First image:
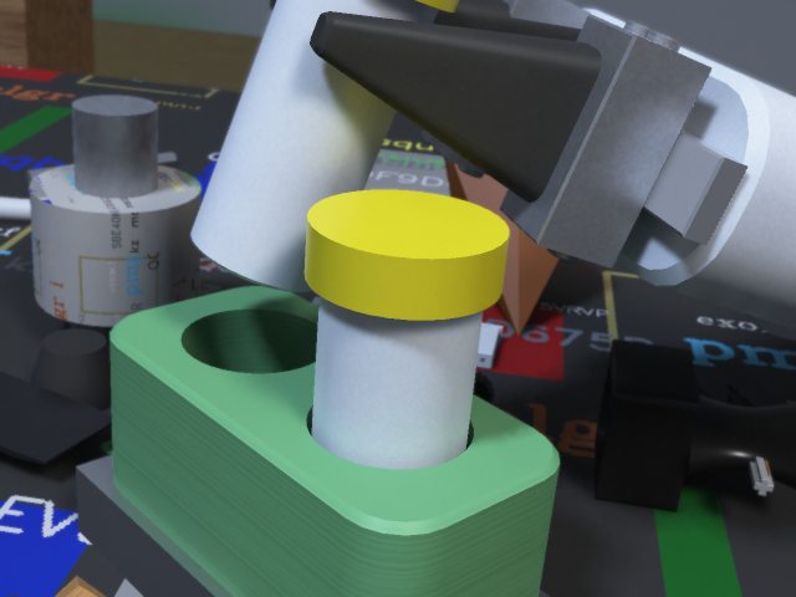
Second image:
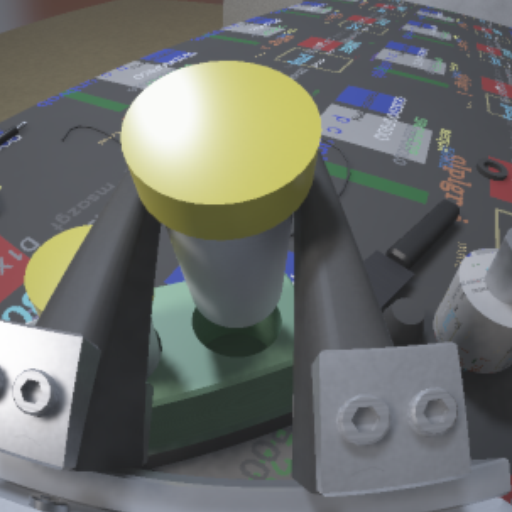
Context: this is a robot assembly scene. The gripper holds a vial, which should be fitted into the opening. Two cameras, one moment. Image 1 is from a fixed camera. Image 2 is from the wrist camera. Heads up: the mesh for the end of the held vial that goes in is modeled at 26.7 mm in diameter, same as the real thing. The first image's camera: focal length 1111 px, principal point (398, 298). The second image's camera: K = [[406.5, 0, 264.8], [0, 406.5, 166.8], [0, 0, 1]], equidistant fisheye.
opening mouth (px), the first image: (256, 339)
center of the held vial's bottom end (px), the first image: (257, 261)
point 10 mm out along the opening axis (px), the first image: (257, 292)
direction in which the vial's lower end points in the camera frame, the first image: [-0.38, 0.87, 0.30]
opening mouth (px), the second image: (236, 319)
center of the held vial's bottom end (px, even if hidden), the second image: (236, 285)
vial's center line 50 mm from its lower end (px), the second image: (225, 181)
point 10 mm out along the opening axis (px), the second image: (236, 300)
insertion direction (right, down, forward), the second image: [-0.05, 0.84, 0.53]
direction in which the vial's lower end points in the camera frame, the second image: [-0.02, 0.63, 0.77]
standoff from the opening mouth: 16.4 mm
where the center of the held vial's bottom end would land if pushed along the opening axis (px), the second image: (236, 318)
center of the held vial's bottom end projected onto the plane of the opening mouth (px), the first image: (254, 340)
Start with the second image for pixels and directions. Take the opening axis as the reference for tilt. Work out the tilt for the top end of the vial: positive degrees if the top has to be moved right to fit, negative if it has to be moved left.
+2.6°
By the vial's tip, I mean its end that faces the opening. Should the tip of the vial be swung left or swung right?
It should be swung left.
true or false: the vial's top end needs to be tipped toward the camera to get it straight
false
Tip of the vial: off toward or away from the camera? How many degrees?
Away, 18.3°
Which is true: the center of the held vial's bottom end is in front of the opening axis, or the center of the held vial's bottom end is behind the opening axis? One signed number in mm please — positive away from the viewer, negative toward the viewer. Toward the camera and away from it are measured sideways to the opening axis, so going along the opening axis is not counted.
0.4
